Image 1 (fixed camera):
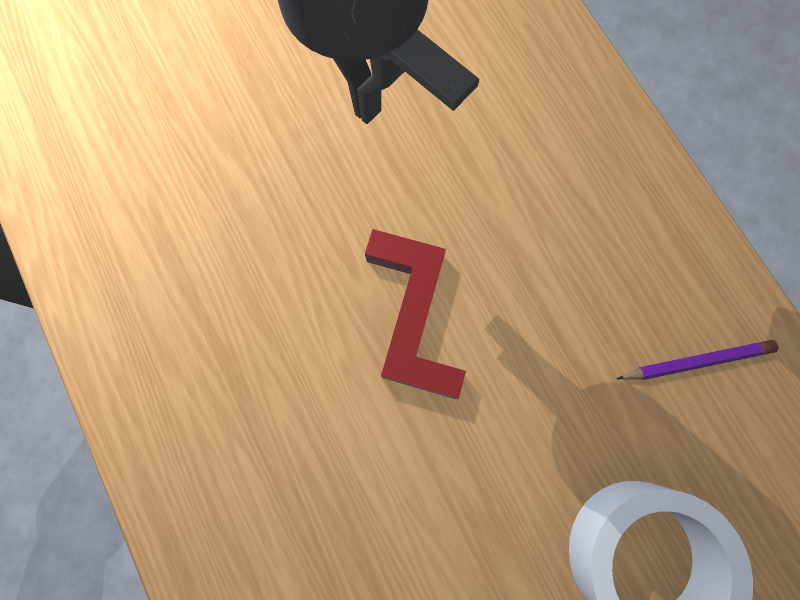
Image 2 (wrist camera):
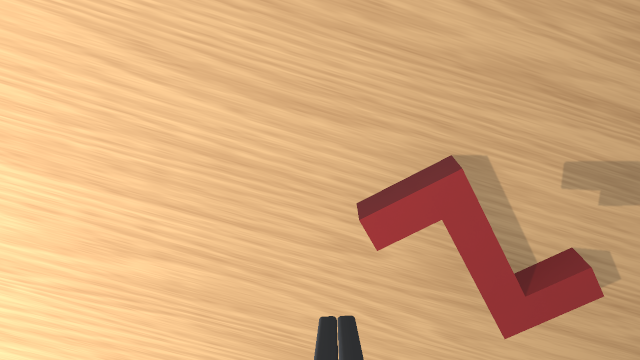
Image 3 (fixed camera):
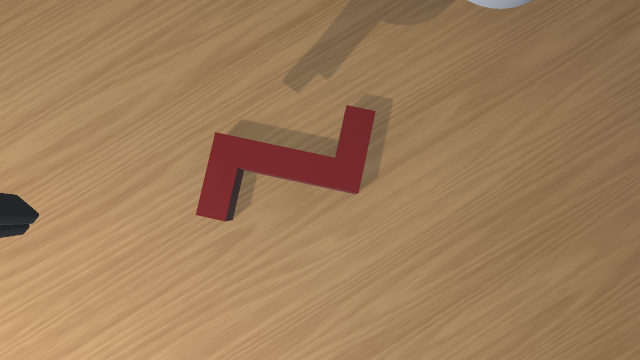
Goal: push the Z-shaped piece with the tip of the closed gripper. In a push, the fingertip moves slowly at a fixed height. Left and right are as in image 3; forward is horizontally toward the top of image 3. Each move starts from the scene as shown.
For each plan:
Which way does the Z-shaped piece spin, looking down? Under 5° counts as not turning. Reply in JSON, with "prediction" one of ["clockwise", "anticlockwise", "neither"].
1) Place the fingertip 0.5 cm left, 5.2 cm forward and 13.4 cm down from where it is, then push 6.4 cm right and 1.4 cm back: {"prediction": "neither"}
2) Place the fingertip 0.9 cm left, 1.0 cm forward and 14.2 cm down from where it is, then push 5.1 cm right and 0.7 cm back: {"prediction": "anticlockwise"}
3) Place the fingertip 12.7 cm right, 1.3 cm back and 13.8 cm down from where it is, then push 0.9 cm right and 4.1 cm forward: {"prediction": "anticlockwise"}
